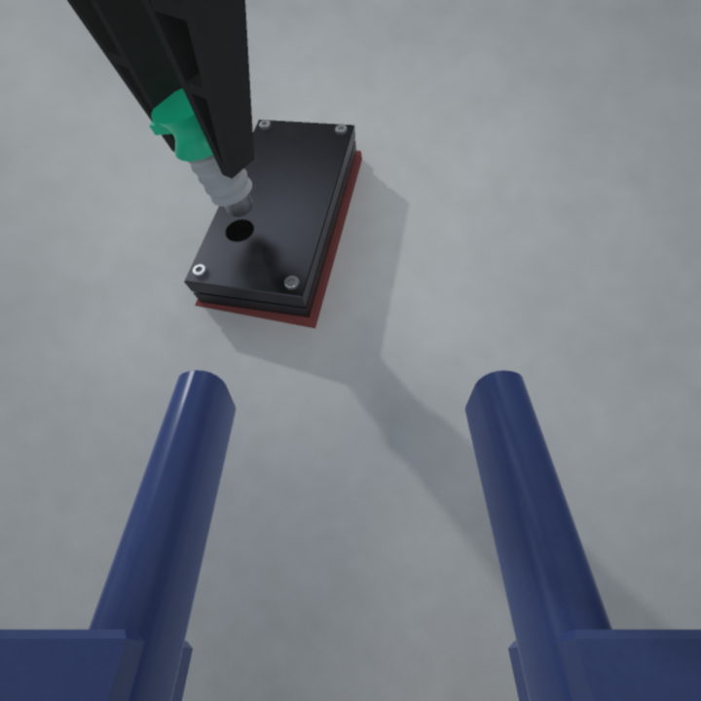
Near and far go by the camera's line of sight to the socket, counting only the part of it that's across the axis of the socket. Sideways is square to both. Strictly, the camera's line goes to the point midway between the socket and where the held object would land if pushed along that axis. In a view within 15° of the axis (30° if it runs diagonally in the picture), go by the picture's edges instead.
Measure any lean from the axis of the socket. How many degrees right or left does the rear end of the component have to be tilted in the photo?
5° right.
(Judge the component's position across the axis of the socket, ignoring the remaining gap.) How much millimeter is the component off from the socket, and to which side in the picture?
4.5 mm to the right
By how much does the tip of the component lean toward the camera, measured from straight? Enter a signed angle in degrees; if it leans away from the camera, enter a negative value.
8°
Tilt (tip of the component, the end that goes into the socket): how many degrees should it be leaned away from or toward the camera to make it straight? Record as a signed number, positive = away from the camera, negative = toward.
8°
